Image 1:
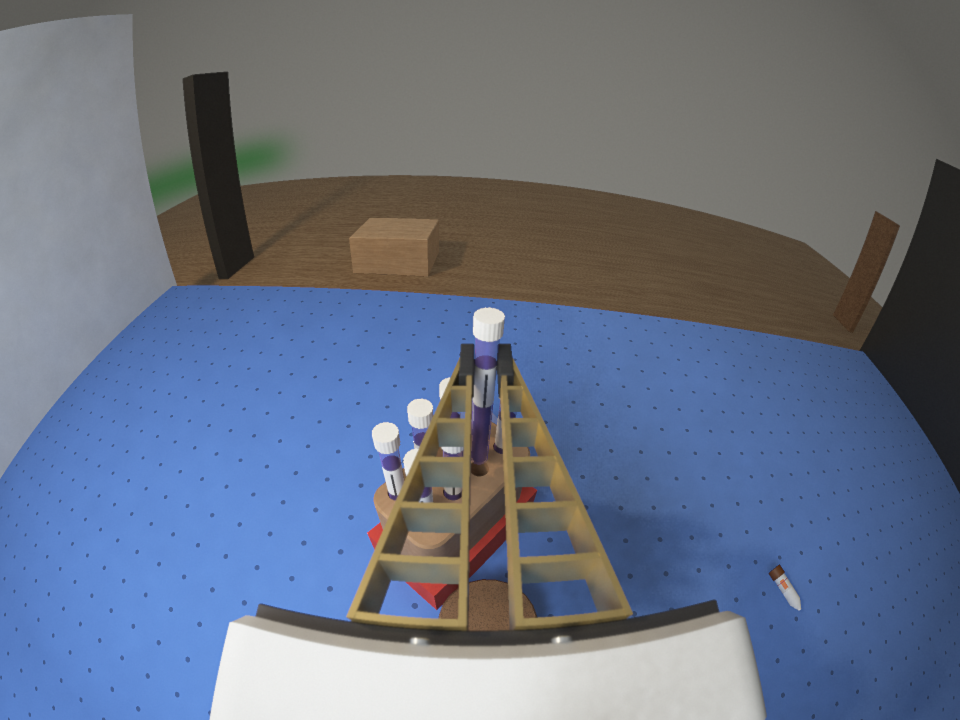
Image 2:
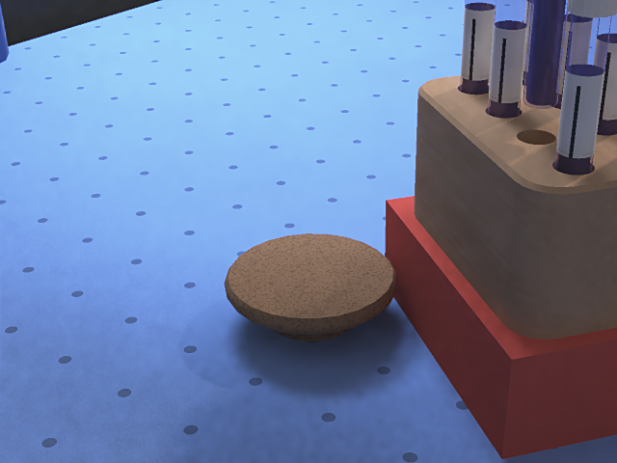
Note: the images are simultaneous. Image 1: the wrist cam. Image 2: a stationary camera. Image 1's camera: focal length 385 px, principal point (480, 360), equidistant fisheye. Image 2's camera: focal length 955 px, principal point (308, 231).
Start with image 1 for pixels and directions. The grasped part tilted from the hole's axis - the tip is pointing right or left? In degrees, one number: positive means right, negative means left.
0
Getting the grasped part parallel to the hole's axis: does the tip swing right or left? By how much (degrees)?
0 degrees
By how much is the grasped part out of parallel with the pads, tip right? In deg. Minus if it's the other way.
-3
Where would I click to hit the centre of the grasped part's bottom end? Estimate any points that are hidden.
(478, 458)
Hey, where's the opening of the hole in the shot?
(479, 468)
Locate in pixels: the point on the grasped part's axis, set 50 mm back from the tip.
(483, 398)
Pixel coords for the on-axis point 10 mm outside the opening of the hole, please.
(479, 458)
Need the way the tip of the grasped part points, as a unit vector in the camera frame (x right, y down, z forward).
[-0.05, 0.78, 0.63]
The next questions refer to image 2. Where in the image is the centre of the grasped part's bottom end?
(539, 103)
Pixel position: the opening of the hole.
(536, 137)
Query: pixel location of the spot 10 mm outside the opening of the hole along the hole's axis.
(539, 107)
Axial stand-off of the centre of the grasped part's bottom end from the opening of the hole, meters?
0.011 m
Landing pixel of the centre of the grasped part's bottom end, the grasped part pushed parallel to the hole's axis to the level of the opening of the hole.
(536, 136)
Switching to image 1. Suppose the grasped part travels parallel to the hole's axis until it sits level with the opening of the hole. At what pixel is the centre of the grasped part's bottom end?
(478, 468)
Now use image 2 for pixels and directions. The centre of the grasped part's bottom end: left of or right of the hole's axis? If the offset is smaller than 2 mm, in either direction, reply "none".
none
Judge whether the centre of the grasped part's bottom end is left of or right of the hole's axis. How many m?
0.000 m
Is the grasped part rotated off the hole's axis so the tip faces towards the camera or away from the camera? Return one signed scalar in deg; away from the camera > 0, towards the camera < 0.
0
